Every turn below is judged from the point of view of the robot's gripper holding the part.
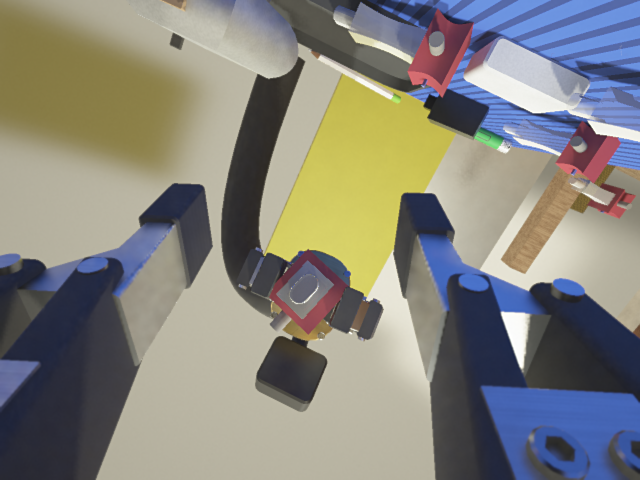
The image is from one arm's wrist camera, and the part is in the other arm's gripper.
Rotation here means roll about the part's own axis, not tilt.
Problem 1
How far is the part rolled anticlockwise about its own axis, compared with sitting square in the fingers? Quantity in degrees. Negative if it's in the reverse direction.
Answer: 20
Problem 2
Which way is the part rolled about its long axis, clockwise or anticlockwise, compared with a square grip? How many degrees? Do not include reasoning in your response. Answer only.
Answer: anticlockwise, 20 degrees
